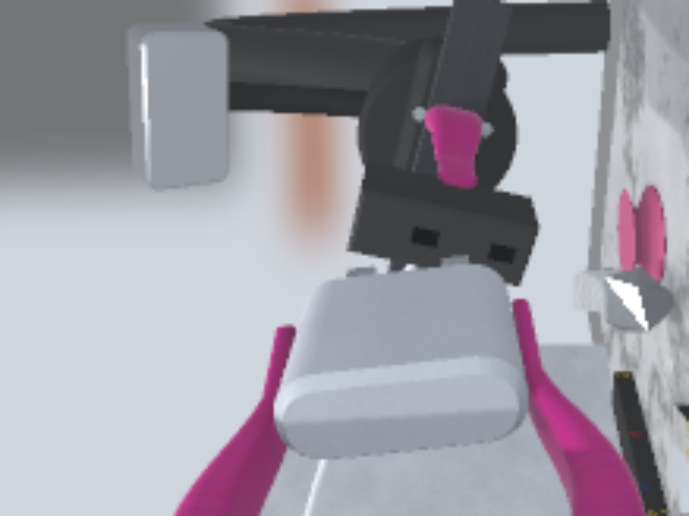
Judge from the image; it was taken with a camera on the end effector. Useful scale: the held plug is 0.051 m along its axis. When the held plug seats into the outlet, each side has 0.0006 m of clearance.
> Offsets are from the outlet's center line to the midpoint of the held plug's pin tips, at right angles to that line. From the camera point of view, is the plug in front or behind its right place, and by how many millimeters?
In front, 9 mm
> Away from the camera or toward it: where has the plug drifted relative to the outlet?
Toward it
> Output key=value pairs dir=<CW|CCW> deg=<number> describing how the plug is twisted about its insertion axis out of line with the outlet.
dir=CCW deg=21
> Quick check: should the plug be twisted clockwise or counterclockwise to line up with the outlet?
clockwise
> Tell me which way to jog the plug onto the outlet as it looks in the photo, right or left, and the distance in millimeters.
Right, 14 millimeters
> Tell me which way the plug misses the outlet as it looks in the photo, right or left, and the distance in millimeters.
Left, 14 millimeters
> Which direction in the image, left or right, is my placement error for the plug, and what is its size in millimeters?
Left, 14 mm
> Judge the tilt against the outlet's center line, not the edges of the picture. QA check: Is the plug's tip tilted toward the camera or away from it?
The tip is tilted 3° away from the camera.
